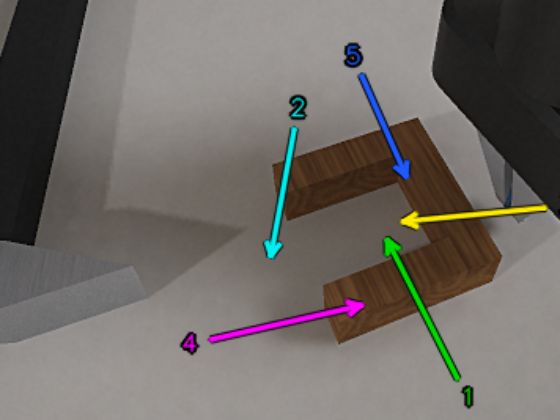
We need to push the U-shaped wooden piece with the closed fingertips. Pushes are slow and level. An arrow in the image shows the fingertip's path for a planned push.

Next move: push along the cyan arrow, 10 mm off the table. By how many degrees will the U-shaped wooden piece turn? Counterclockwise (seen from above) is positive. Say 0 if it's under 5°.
38
